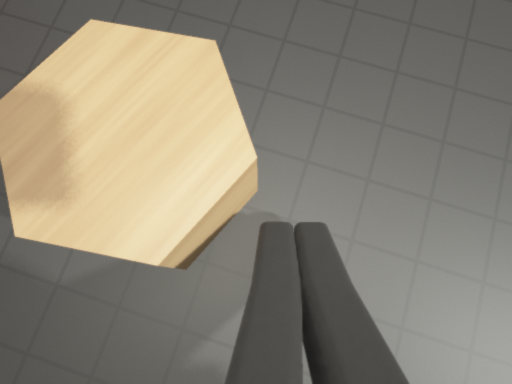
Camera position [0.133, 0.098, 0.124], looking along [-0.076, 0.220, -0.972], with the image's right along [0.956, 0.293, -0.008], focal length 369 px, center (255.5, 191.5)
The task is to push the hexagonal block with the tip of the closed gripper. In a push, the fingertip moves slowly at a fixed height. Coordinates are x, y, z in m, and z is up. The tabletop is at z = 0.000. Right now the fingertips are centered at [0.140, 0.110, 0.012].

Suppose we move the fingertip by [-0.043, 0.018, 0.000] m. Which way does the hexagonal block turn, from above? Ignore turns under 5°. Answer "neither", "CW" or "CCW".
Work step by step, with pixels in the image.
The push goes from [292, 247] to [178, 154].
In the image, it goes mostly left.
The center of mass is at [142, 154]. Projected to the push's height, it's at [148, 160].
The push's line passes above the center of mass.
Pushing left, above the center of mass, turns it counterclockwise.
Answer: CCW
